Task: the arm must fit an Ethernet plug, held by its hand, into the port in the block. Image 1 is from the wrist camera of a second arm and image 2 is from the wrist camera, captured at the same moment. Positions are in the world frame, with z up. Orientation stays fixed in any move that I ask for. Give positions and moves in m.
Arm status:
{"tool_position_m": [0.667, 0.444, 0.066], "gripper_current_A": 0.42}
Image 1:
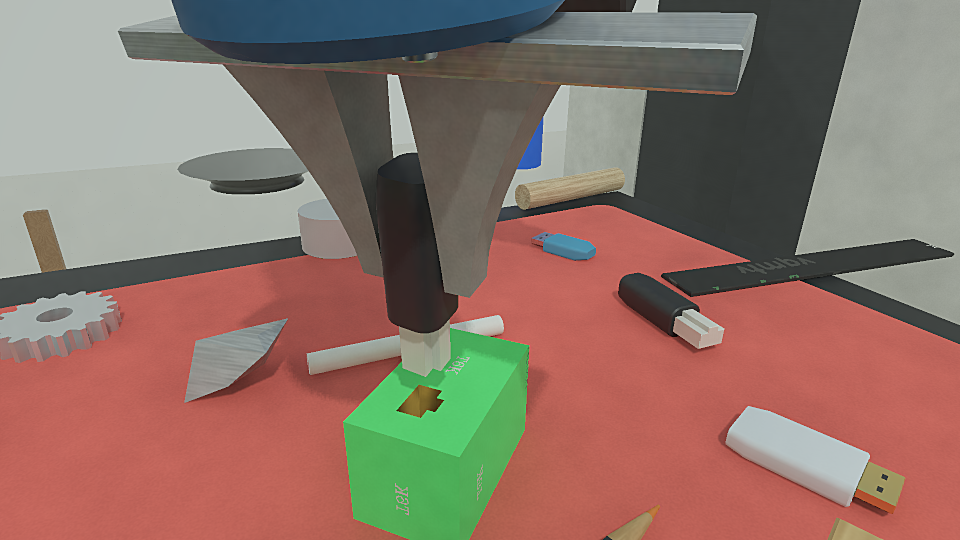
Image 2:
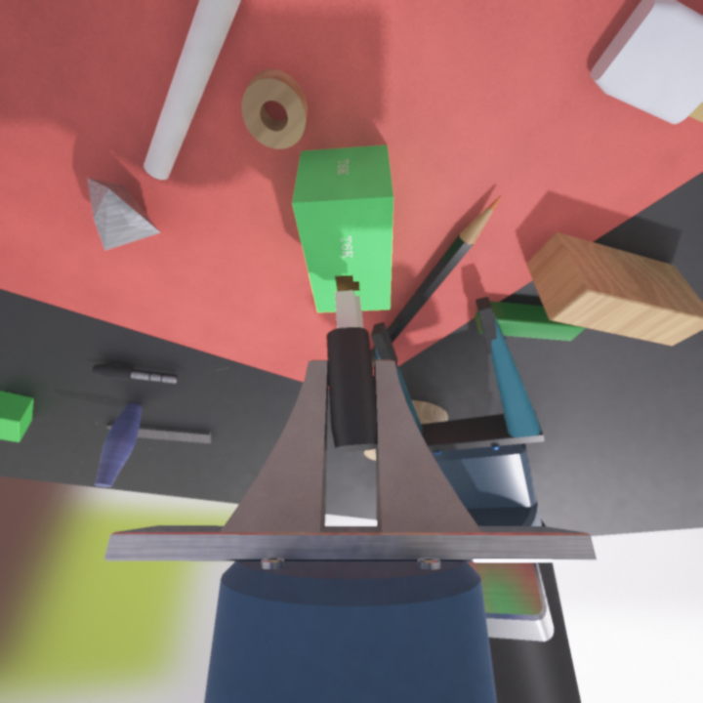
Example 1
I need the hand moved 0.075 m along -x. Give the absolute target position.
[0.592, 0.444, 0.066]
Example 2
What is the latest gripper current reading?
0.42 A
